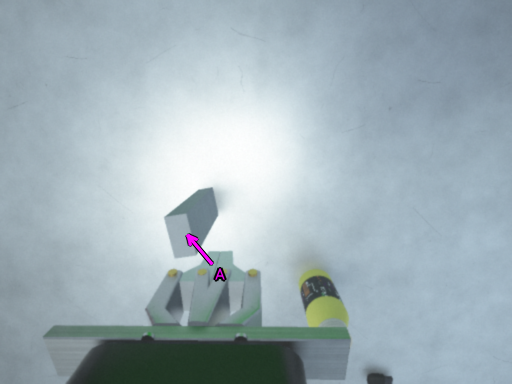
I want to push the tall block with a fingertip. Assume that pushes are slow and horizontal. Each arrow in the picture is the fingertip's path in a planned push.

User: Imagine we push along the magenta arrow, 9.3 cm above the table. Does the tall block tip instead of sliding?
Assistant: Yes

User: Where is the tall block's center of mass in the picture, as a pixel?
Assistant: (197, 215)
